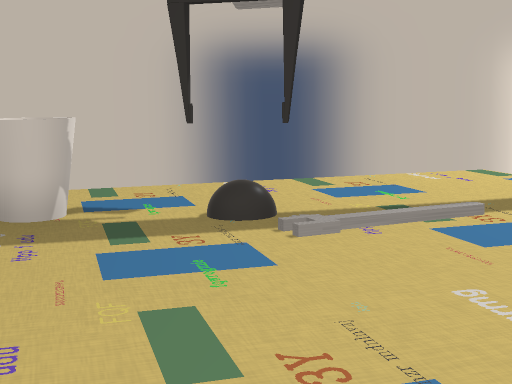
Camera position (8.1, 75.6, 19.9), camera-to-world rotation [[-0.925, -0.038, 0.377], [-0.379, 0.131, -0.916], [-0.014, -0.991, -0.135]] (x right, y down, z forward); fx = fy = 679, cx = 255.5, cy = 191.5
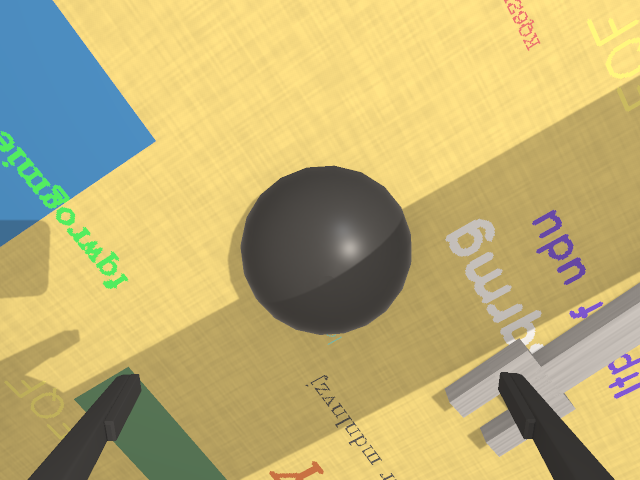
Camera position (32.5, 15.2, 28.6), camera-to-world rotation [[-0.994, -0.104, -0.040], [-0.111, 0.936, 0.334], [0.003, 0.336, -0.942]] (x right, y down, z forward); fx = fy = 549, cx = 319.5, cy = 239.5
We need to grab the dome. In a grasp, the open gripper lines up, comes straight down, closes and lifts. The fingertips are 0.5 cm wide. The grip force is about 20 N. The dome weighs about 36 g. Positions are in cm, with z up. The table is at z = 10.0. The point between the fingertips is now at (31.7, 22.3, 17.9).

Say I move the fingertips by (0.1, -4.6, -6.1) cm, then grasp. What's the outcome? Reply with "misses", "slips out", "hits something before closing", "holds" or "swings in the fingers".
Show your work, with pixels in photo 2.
Open fingertips: (197, 137) and (465, 136)
Their height above the table: 1.9 cm
Way in: clear.
Between the pads: nothing. They close 1.7 cm to the side of it.
Answer: misses
